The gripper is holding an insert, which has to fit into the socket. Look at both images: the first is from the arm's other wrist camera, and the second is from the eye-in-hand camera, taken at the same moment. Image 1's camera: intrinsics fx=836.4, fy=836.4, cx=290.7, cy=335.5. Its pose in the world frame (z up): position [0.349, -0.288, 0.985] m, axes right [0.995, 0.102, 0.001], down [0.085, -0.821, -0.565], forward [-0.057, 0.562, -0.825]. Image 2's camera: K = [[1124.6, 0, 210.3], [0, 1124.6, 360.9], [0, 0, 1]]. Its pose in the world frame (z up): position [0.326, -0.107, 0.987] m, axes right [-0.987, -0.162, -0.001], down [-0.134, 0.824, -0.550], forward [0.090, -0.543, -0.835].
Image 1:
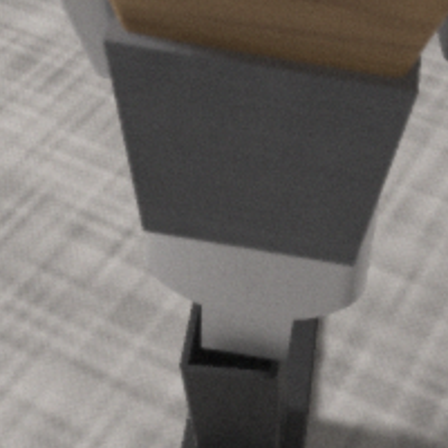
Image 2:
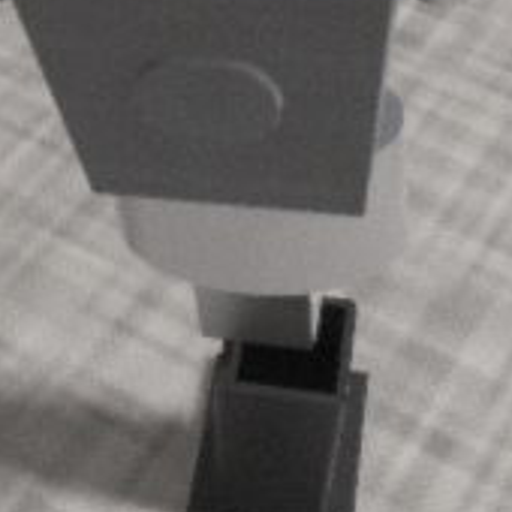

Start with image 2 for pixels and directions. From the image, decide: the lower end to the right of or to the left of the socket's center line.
Left
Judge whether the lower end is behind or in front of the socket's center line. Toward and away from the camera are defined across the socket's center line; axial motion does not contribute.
Behind
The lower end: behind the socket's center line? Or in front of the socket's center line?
Behind
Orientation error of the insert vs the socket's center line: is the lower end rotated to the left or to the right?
Right
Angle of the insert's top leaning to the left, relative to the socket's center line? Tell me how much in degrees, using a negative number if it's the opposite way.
+5
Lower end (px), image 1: [250, 322]
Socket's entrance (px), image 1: [234, 334]
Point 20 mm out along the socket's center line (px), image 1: [228, 268]
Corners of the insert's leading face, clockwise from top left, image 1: [219, 285], [294, 297], [284, 361], [203, 347]
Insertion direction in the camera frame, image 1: [0.00, 0.57, 0.83]
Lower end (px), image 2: [266, 300]
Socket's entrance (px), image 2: [288, 342]
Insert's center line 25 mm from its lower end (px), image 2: [255, 178]
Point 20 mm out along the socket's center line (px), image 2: [296, 255]
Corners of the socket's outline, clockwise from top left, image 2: [242, 293], [346, 307], [336, 395], [226, 380]
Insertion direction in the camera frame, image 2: [0.00, 0.55, 0.83]
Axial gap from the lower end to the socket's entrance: 7.0 mm
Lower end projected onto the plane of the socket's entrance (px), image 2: [264, 329]
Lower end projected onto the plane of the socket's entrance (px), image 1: [252, 343]
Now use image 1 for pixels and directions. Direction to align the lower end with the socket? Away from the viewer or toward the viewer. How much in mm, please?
2.5 mm away
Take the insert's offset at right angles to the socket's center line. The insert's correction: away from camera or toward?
Away from the camera.
